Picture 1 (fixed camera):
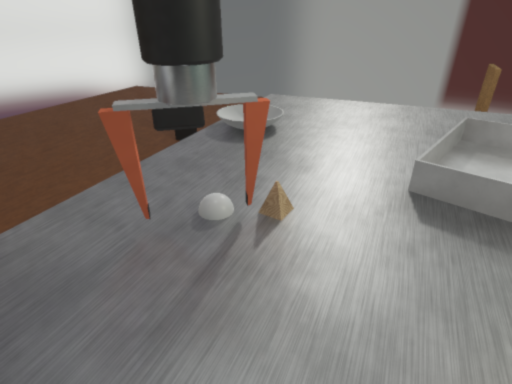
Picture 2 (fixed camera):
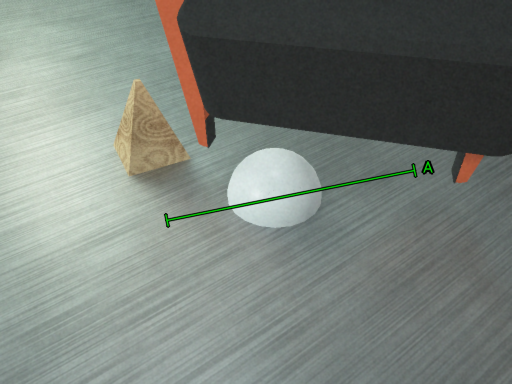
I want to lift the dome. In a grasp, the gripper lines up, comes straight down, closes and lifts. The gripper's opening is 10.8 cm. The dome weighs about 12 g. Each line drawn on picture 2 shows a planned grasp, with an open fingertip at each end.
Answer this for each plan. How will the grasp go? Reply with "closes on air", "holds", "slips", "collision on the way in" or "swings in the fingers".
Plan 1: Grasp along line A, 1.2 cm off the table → slips
